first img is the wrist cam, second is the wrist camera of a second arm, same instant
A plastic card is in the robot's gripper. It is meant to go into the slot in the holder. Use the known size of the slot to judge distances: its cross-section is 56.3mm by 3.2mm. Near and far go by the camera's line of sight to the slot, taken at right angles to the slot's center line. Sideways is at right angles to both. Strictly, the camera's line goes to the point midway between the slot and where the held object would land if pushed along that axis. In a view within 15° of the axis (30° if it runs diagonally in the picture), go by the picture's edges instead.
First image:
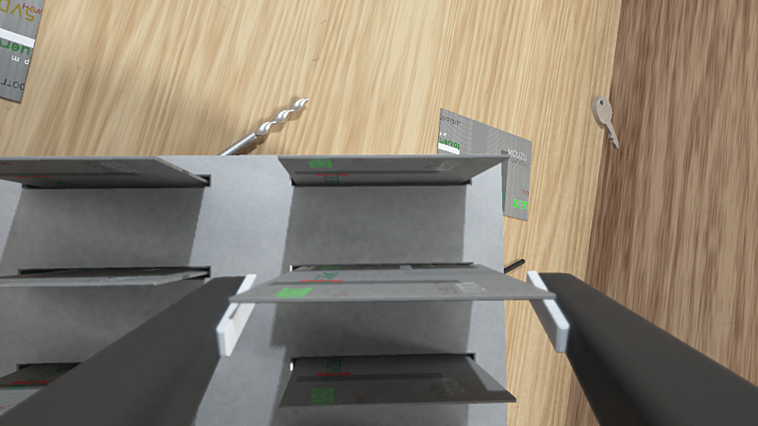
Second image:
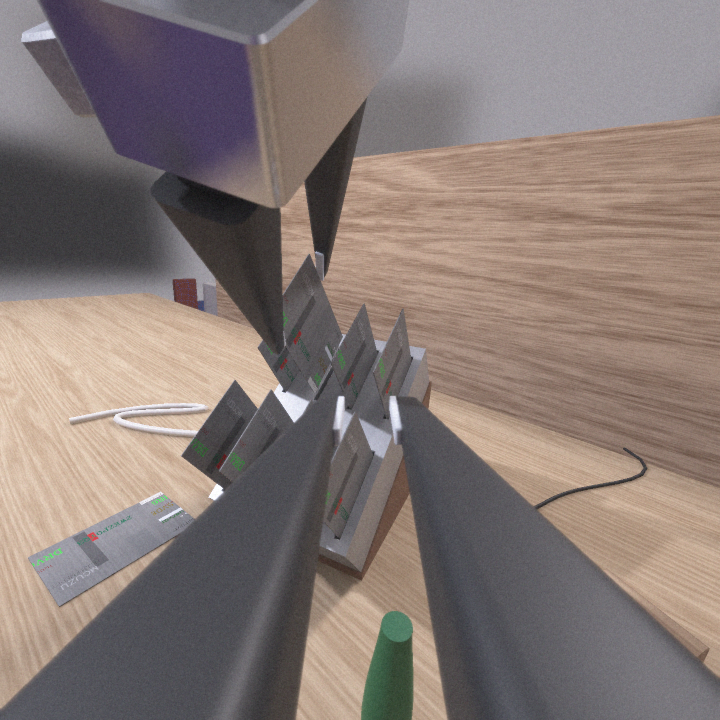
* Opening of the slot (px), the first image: [382, 270]
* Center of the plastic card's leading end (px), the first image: [391, 266]
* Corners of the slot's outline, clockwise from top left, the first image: [291, 266], [472, 263], [472, 273], [291, 276]
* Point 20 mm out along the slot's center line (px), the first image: [387, 272]
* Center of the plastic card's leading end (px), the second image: [329, 364]
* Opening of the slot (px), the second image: [331, 370]
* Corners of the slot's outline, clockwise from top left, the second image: [343, 343], [347, 344], [317, 400], [313, 399]
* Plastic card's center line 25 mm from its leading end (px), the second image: [319, 345]
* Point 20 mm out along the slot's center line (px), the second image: [324, 354]
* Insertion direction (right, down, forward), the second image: [0.20, 0.62, 0.76]
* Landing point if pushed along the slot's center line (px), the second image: [331, 368]
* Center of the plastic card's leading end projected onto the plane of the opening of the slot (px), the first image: [389, 266]
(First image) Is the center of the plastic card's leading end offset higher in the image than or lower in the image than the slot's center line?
Higher
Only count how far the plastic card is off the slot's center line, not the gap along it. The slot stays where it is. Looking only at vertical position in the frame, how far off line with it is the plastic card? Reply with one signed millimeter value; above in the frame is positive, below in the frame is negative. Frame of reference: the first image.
+1.2 mm
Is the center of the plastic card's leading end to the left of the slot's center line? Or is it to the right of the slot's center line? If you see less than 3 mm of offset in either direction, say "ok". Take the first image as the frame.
ok
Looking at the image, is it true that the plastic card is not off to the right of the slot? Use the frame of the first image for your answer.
No
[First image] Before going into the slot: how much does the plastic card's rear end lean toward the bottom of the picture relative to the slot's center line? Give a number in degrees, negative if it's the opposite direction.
1
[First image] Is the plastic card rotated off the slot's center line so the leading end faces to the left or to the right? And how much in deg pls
4° right
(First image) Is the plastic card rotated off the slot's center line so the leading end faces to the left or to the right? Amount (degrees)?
4° right
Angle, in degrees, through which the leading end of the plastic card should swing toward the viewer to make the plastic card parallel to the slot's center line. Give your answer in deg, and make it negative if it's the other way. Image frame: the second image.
4
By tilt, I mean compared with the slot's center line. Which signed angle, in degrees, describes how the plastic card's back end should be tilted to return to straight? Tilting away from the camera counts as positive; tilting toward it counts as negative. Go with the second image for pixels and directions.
+4°
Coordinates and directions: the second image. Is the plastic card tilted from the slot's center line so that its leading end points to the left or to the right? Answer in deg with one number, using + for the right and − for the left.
2
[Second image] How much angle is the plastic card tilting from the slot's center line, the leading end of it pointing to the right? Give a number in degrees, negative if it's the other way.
2
